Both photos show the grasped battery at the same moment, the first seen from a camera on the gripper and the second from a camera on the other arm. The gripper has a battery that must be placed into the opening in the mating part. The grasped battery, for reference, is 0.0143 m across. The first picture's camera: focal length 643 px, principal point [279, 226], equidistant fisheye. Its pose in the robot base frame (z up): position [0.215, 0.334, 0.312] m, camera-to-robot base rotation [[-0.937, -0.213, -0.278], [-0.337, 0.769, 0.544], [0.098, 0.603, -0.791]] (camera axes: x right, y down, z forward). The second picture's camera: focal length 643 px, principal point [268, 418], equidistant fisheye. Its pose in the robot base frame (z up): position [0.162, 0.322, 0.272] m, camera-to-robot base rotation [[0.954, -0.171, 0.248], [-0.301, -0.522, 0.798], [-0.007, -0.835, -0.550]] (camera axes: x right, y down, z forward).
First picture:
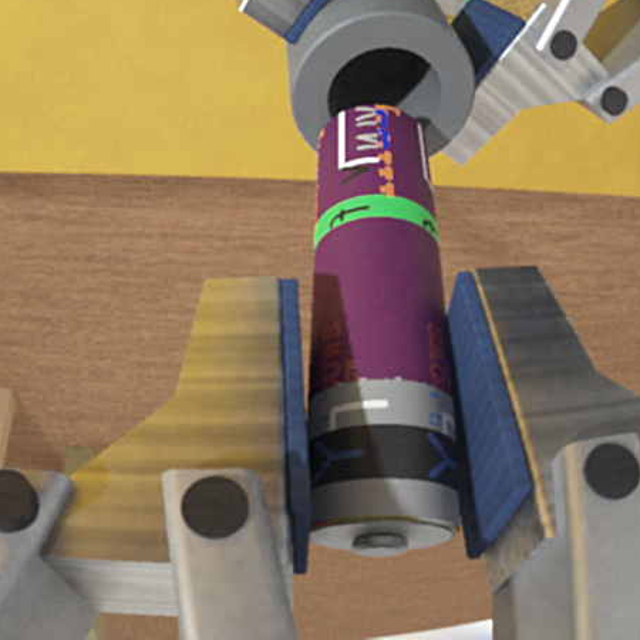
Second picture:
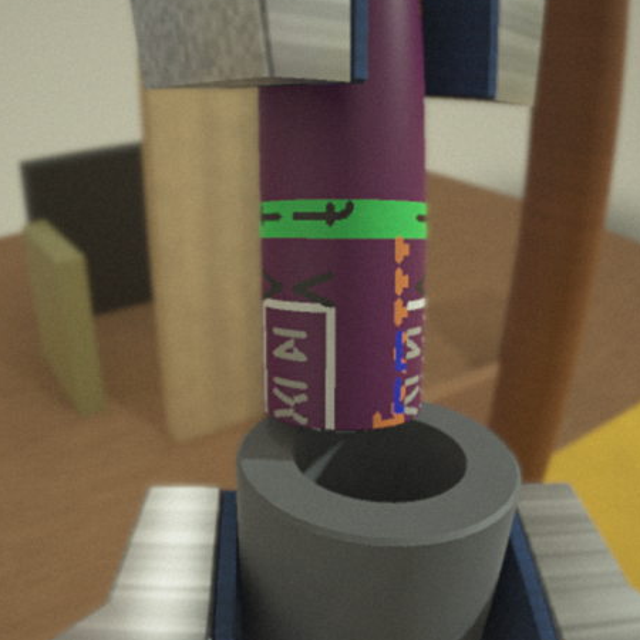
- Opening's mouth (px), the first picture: [385, 99]
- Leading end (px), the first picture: [372, 144]
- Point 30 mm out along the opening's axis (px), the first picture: [434, 267]
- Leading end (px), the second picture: [342, 409]
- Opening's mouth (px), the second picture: [380, 452]
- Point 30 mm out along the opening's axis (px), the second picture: [403, 78]
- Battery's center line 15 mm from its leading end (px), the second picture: [343, 242]
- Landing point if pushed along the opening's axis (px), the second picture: [341, 421]
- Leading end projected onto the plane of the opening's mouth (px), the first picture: [370, 139]

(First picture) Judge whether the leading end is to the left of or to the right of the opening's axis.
Left

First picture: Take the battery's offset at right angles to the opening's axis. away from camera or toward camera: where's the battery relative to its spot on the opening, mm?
away from camera, 5.5 mm

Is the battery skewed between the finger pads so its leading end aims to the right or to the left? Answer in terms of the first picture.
Right

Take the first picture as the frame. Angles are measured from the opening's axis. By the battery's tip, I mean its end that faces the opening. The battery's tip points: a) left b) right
b

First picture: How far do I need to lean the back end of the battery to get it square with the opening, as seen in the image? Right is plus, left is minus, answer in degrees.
8°

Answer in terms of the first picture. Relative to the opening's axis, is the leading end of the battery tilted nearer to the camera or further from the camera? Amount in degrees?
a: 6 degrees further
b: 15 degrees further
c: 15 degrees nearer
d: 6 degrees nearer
d
